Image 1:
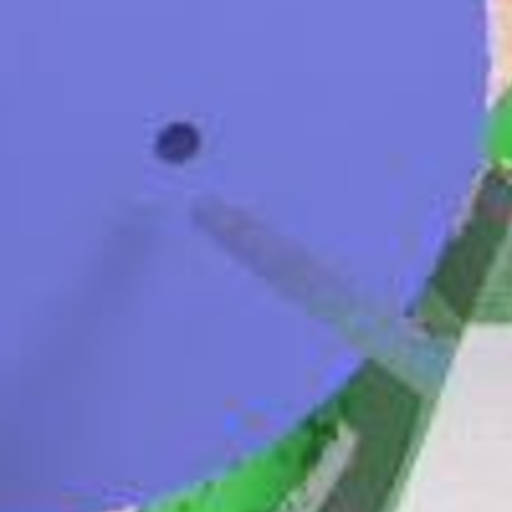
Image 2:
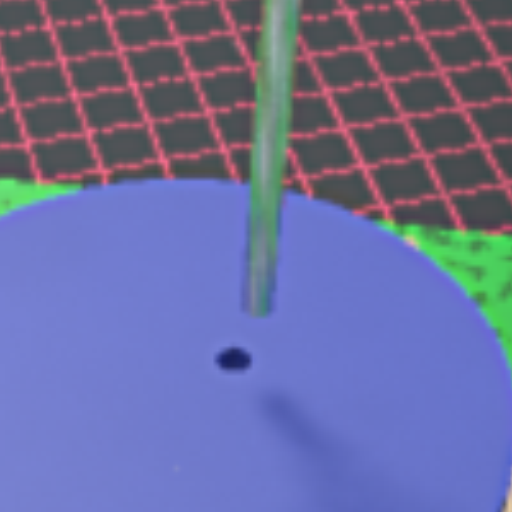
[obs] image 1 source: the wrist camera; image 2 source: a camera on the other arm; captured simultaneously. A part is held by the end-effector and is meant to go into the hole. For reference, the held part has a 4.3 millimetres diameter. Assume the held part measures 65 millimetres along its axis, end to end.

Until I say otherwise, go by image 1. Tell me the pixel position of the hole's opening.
(177, 144)
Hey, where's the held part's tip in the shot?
(210, 212)
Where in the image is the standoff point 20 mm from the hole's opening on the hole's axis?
(237, 232)
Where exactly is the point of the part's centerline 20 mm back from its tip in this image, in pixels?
(318, 288)
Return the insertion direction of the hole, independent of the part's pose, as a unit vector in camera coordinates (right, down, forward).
[-0.42, -0.31, 0.85]
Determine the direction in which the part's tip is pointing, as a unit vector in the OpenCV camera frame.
[-0.60, -0.22, 0.77]
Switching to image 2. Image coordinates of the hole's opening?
(234, 359)
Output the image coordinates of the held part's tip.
(256, 308)
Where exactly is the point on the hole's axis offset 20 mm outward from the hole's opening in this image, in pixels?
(236, 238)
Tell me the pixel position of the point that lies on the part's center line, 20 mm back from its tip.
(269, 158)
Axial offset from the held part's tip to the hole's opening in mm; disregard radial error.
9.9 mm
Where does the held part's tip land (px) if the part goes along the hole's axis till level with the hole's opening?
(254, 365)
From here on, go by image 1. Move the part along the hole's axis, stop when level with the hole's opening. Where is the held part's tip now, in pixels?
(181, 170)
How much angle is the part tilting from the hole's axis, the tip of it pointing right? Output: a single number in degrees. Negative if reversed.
-12
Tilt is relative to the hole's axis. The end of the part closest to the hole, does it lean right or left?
It leans left.
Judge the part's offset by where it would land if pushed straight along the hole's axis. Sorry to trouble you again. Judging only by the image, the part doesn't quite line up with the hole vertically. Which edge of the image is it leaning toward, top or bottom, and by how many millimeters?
Bottom, 2.9 mm
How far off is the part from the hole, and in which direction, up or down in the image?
2.9 mm down
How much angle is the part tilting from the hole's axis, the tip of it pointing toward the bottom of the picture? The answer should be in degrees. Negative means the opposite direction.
3
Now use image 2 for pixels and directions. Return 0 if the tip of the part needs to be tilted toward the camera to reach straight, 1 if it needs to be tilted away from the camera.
1
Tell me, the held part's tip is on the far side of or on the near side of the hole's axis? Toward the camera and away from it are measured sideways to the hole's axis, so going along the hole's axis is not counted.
near side
